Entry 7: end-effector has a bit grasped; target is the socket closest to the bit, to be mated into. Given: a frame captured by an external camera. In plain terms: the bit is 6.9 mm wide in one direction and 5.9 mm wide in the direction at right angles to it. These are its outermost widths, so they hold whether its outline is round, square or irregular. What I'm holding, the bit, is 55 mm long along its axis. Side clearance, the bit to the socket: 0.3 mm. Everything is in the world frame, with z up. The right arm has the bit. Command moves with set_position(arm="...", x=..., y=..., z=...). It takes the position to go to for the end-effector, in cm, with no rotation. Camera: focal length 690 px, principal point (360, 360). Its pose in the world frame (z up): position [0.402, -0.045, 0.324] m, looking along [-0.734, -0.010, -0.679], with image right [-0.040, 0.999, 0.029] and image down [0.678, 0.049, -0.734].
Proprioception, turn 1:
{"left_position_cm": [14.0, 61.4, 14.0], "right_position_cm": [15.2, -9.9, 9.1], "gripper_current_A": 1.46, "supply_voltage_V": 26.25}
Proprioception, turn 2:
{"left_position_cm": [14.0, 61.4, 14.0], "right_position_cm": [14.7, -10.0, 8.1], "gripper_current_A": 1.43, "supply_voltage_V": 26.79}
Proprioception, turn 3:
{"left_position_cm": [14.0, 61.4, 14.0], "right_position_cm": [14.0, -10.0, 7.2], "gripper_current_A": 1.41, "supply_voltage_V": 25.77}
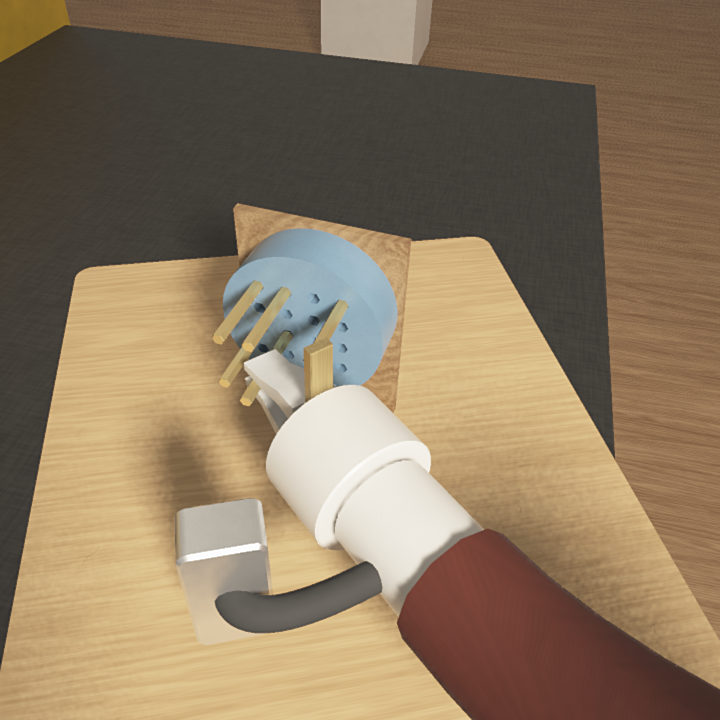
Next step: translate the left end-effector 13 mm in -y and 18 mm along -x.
set_position(arm="left", x=12.2, y=60.1, z=14.0)

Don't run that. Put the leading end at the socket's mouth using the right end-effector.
set_position(arm="right", x=14.0, y=-10.0, z=7.2)

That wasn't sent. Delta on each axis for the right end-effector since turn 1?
[-1.2, -0.1, -1.9]
